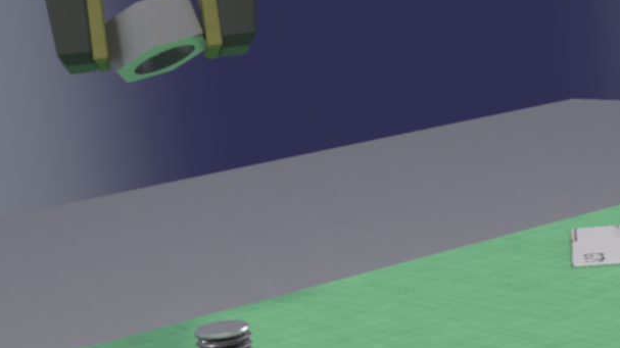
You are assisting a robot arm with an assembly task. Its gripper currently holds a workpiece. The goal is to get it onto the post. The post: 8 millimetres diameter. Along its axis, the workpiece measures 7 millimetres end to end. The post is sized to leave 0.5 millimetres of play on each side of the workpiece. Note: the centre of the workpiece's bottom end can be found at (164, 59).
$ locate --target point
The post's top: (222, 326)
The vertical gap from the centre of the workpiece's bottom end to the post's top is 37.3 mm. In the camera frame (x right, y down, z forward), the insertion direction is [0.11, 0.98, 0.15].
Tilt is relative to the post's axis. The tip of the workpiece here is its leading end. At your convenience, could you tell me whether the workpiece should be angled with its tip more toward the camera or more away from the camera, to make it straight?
Away
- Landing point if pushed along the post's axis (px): (197, 325)
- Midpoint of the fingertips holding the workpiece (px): (158, 59)
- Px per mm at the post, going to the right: 7.3
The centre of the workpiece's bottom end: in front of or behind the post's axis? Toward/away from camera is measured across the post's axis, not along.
Behind
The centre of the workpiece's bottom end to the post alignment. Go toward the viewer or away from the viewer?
Toward
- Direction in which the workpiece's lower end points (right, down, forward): [0.40, 0.91, -0.15]
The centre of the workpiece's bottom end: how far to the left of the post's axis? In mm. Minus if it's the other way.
3.3
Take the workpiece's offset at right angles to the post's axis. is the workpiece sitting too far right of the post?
no
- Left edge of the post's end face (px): (194, 330)
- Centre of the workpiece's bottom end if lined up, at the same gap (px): (189, 58)
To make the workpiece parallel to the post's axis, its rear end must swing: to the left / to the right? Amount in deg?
16° right
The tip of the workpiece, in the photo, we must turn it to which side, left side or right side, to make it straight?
left
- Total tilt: 24°
